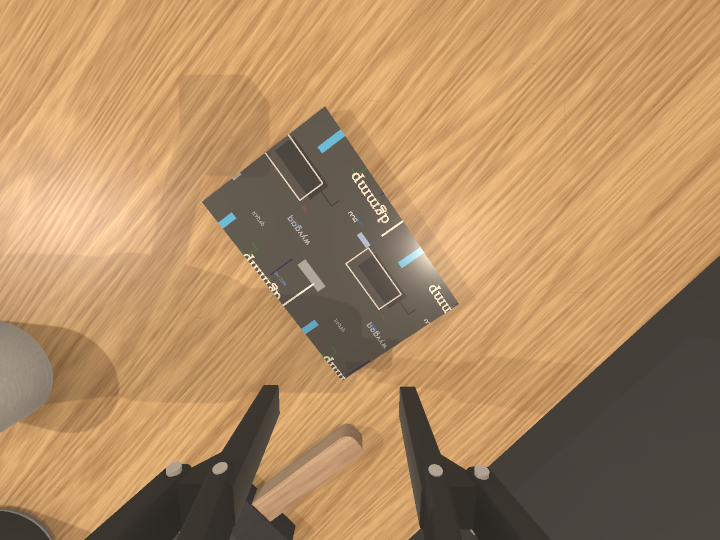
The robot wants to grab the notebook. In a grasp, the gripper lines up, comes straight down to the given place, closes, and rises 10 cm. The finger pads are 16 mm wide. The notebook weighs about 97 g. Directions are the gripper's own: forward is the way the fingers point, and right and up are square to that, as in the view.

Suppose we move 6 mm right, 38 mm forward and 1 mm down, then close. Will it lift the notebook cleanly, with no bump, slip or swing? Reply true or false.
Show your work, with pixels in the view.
Open fingertips: (304, 365) and (402, 366)
Their height above the table: 7 mm
Way in: clear.
The fingers overlap it by 5 mm from their tips.
They meet a corner or a slope.
That's too steep for friction to hold.
Answer: false

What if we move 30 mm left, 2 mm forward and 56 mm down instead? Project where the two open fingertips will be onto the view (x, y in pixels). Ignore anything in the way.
(228, 492) and (339, 493)

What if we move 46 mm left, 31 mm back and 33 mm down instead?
(156, 511) and (296, 512)
